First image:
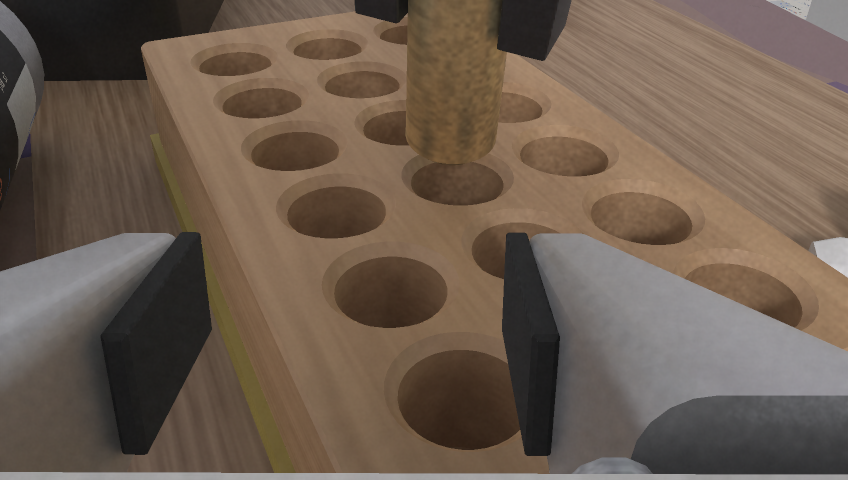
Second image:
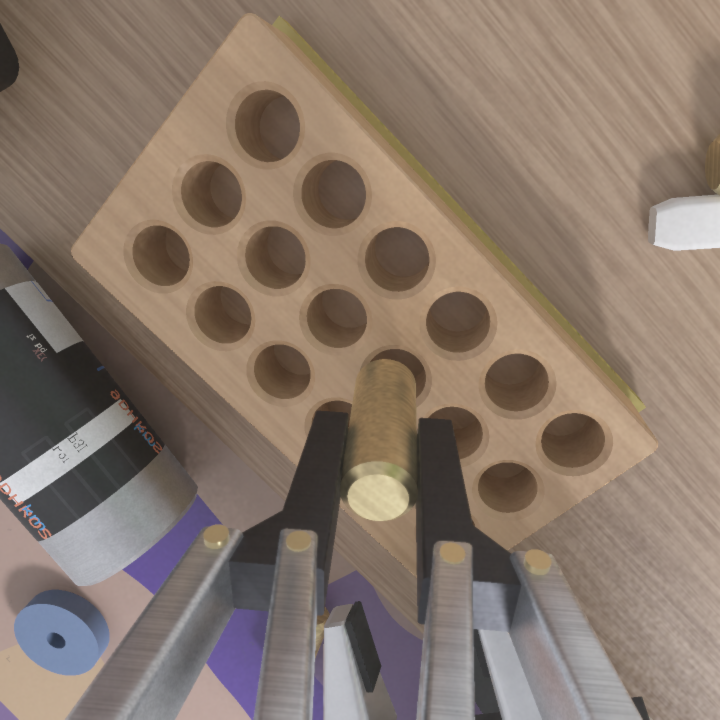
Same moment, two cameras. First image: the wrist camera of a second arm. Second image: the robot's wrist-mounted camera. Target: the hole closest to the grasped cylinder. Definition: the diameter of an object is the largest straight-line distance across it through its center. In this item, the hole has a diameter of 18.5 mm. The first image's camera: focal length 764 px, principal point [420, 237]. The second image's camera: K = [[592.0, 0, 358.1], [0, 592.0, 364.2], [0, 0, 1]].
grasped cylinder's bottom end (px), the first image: [450, 142]
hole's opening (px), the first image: [457, 174]
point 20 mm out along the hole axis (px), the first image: [461, 80]
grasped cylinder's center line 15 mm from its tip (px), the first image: [454, 77]
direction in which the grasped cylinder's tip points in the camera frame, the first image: [-0.03, 0.69, 0.72]
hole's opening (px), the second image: [395, 379]
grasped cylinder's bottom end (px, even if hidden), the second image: [385, 381]
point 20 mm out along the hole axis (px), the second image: [387, 406]
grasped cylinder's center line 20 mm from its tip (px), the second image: [383, 421]
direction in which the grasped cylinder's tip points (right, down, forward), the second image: [0.07, -0.50, 0.86]
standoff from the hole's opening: 6.0 mm
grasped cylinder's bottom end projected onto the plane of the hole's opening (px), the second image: [388, 374]
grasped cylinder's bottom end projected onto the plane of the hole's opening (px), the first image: [449, 169]

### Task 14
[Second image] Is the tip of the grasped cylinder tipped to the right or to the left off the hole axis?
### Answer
left

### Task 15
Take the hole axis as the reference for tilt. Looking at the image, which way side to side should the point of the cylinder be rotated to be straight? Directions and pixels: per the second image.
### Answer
Right

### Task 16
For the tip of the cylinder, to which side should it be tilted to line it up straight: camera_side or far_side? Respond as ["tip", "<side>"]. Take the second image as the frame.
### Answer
["tip", "far_side"]

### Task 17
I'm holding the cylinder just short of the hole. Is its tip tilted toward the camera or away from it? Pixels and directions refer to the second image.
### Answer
Toward the camera.

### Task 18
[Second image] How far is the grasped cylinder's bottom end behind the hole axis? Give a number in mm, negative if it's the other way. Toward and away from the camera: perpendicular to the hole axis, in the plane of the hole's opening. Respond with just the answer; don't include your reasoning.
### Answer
-0.9

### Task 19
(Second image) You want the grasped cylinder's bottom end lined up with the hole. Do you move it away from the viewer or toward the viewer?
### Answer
away

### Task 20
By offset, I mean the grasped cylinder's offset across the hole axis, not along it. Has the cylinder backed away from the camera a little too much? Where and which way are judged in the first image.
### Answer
Yes
